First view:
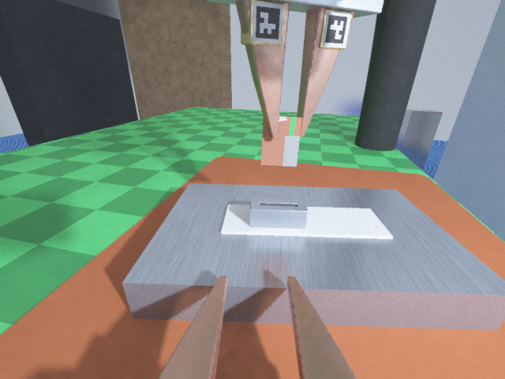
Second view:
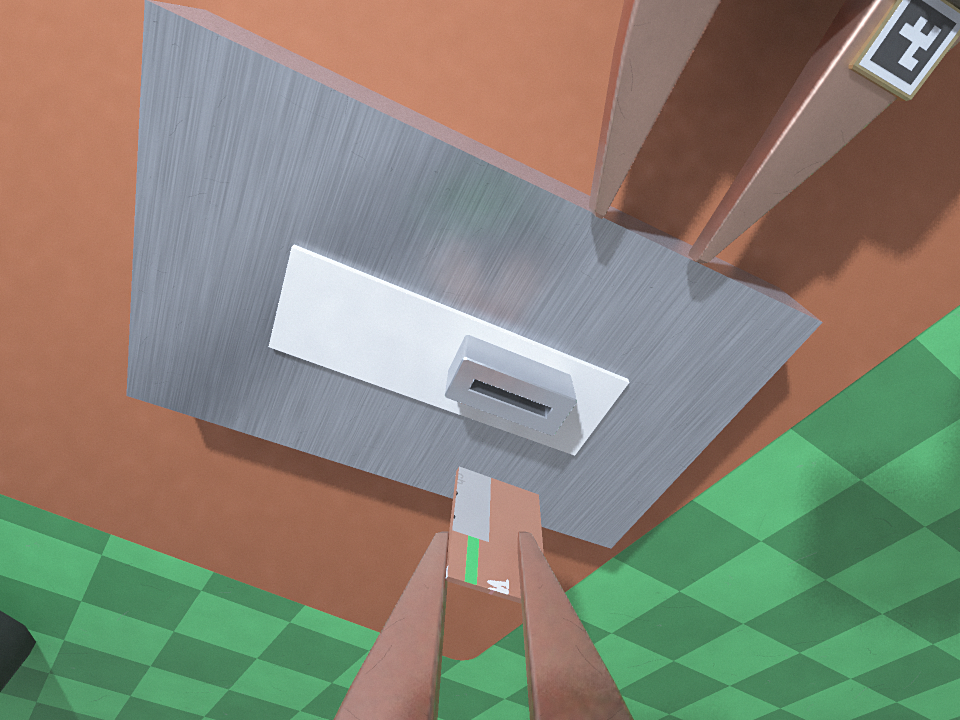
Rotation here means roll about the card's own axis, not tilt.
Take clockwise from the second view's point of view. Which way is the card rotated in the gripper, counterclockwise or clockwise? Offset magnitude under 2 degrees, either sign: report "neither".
Clockwise
